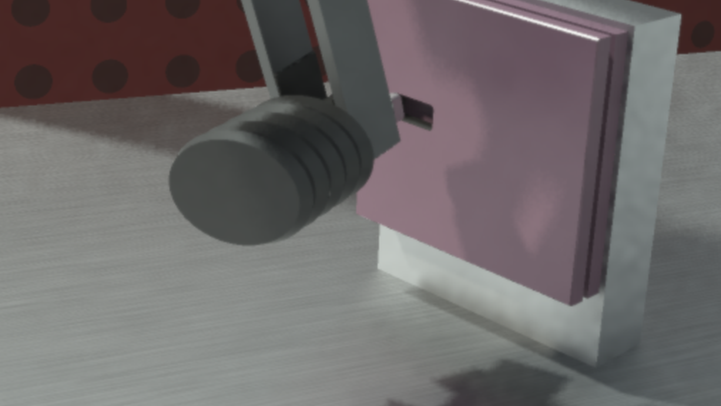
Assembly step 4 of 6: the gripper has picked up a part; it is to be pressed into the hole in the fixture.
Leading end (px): (378, 105)
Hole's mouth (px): (412, 111)
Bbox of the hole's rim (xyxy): [391, 91, 433, 132]
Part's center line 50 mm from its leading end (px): (254, 179)
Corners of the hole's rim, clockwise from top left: (392, 91), (433, 105), (432, 132), (391, 117)
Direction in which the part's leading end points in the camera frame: [0.42, -0.34, 0.84]
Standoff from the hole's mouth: 17.7 mm
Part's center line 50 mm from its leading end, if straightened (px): (212, 150)
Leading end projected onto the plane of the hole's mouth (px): (429, 92)
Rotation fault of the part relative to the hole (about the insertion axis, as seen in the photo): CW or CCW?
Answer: CCW
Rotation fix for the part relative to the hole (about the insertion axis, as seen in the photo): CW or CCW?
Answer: CW
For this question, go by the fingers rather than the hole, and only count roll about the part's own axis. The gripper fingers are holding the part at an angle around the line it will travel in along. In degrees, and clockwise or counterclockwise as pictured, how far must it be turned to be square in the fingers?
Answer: 11 degrees, clockwise
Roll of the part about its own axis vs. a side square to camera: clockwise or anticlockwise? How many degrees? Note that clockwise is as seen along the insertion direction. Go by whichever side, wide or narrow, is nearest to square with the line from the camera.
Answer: Clockwise, 26°
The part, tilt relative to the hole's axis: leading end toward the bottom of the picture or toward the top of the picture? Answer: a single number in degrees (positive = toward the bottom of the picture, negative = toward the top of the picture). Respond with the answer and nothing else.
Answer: -10
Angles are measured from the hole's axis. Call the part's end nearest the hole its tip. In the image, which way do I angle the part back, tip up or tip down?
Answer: Tip down
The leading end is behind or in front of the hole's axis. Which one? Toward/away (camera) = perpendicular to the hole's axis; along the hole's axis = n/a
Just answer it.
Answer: In front
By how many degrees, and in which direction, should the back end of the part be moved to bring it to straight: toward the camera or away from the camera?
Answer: 11°, away from the camera
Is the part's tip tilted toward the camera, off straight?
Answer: No.
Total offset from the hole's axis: 8.4 mm
